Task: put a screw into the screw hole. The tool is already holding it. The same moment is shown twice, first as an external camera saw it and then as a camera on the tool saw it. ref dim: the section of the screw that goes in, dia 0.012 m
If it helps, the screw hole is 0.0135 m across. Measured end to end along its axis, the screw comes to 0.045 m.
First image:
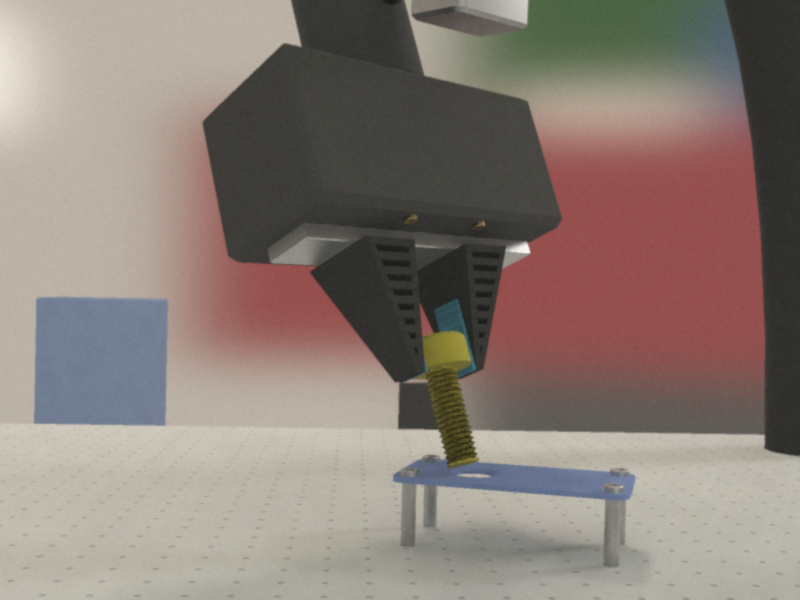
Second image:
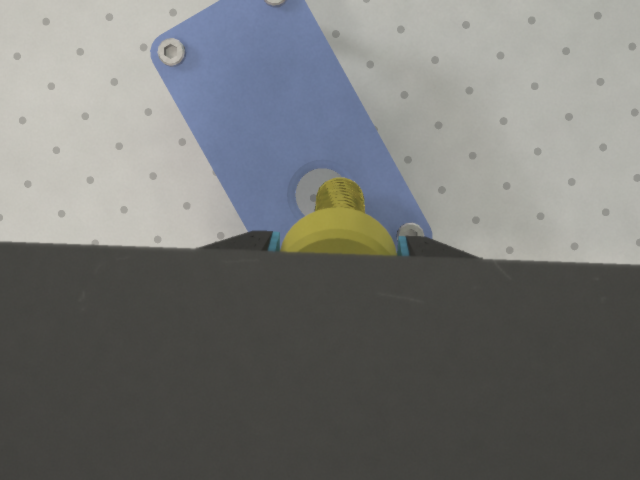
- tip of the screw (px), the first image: [463, 464]
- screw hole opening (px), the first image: [474, 472]
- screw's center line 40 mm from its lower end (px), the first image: [436, 354]
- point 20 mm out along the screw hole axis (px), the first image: [475, 415]
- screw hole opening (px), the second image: [322, 195]
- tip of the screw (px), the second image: [340, 199]
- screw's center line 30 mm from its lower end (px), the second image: [338, 253]
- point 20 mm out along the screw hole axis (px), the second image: [320, 192]
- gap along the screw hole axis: 3 mm
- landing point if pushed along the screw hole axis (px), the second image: [340, 199]
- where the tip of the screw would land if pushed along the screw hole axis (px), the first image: [463, 473]

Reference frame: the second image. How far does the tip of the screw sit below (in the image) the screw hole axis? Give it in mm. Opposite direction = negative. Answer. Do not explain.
+1

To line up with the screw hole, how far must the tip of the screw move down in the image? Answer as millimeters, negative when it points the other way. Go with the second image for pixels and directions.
-1

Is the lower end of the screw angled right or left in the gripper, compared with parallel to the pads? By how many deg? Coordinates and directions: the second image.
0 deg

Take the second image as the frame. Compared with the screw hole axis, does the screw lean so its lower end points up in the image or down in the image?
up

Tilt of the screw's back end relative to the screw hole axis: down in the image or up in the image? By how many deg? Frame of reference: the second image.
down, 22 deg

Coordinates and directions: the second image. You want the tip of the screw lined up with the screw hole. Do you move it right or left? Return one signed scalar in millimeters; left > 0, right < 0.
+4

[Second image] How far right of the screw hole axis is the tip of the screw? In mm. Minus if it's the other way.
+4
